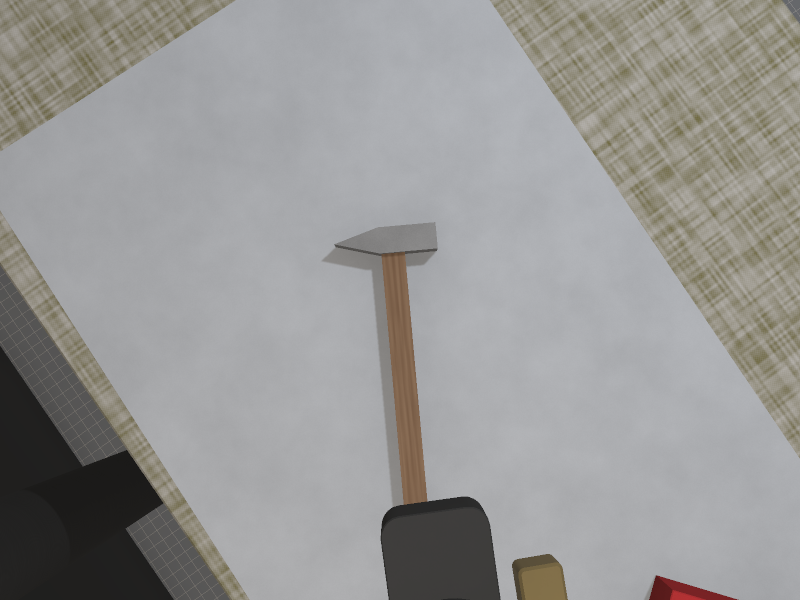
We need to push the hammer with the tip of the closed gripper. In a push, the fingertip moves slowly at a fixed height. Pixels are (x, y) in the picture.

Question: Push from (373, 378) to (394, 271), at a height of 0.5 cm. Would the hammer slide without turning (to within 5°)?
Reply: No.
